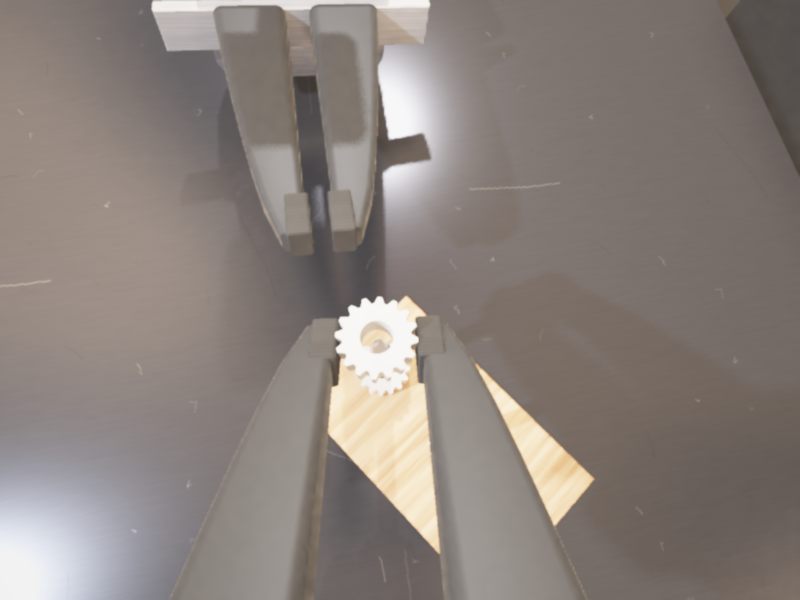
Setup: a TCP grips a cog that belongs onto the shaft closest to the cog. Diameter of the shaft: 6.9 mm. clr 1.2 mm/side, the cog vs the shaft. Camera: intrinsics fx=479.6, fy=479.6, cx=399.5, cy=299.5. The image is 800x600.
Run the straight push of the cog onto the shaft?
Yes. It's lined up and straight, so push it straight on.
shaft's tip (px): (380, 349)
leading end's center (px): (377, 345)
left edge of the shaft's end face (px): (372, 349)
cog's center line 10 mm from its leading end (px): (376, 339)
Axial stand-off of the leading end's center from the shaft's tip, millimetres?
Unclear when looking along the axis: probably 0 to 12 mm. A side view would settle it.
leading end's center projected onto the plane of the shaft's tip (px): (378, 349)
